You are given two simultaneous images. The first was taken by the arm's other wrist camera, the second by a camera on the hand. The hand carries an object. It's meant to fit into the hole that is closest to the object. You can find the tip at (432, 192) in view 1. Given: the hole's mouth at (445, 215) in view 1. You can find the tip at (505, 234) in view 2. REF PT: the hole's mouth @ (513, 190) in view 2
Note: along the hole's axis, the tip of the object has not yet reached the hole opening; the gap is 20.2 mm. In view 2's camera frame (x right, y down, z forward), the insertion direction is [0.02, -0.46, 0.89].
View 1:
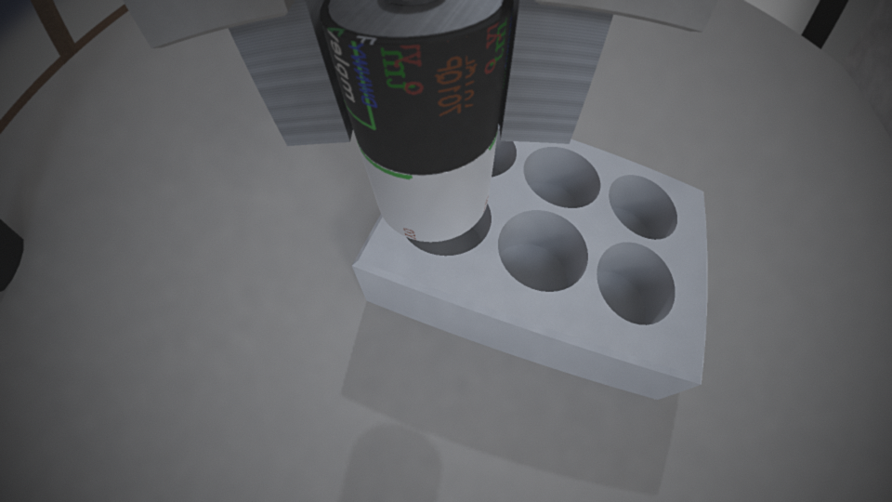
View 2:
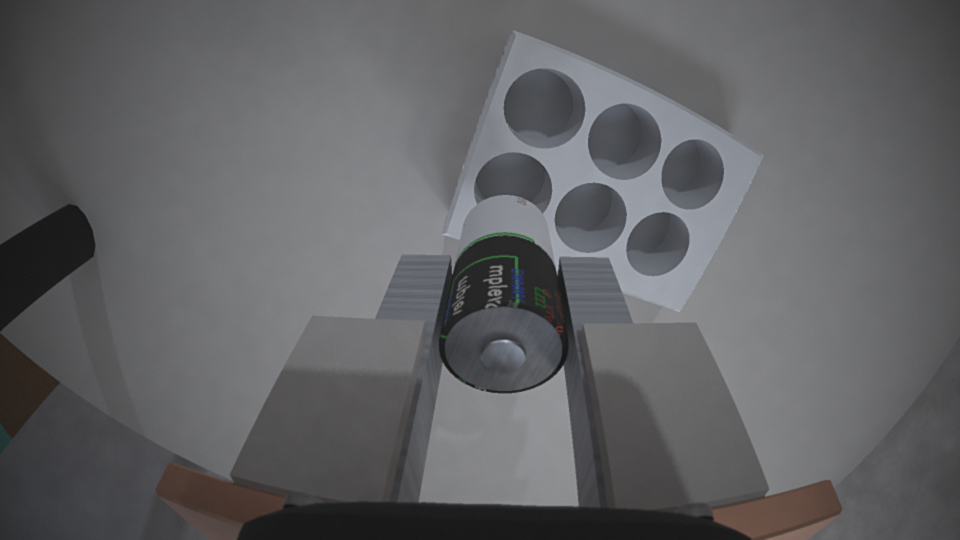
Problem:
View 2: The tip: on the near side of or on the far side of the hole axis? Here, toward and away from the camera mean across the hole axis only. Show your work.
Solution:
View 2: tip at (505, 234), hole at (513, 190)
View 1: tip at (432, 192), hole at (445, 215)
Let g be the gap along the axis, d the offset away from view 2's camera, and s the offset to the right in view 2
s ≈ -4.5 mm
In view 2 it looks 12.4 mm out along the axis: 0.29 g + 0.96 d + 0.05 s = 12.4
In view 1 it looks 5.2 mm out along the axis: 0.57 g - 0.81 d + 0.13 s = 5.2
Solving: g = 20.2 mm, d = 7.1 mm
Final answer: far side
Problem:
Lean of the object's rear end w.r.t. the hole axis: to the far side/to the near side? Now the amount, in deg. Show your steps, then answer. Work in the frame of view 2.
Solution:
If it were straight, the object would be seen about 23° from end-on
It's seen about 28° from end-on
Its rear end leans 28 - 23 = 5° to the far side, so its tip points to the near side
Final answer: far side, 5 deg
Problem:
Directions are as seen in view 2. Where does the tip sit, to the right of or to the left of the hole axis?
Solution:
left
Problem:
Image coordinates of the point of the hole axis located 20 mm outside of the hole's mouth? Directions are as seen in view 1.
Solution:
(447, 168)
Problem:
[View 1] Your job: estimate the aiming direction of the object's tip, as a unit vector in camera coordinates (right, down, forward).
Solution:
[0.02, 0.41, 0.91]
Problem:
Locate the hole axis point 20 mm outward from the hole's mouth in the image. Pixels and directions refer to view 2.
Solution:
(517, 210)
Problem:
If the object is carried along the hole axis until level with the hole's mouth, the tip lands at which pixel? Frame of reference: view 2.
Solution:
(503, 212)
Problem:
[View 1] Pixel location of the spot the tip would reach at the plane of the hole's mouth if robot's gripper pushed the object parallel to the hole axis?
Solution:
(432, 237)
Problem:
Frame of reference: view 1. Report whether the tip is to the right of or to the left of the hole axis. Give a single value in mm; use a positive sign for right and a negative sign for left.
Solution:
-3.5
